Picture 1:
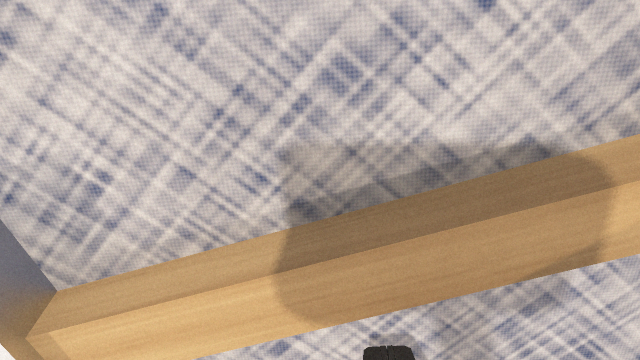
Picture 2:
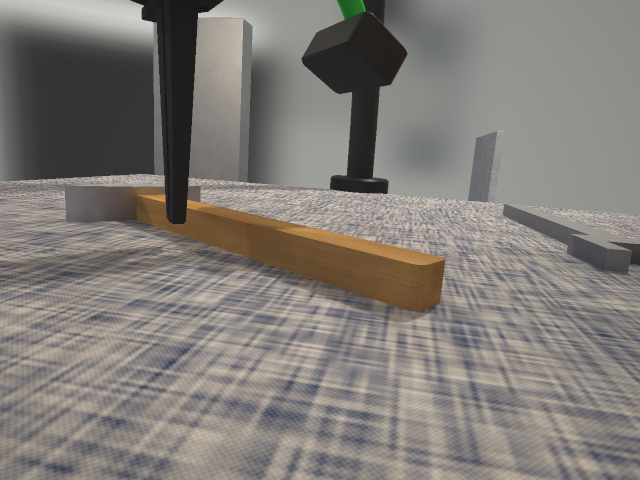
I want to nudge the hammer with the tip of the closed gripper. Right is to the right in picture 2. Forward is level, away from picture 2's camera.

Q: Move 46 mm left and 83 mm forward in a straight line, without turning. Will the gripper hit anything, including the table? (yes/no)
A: yes
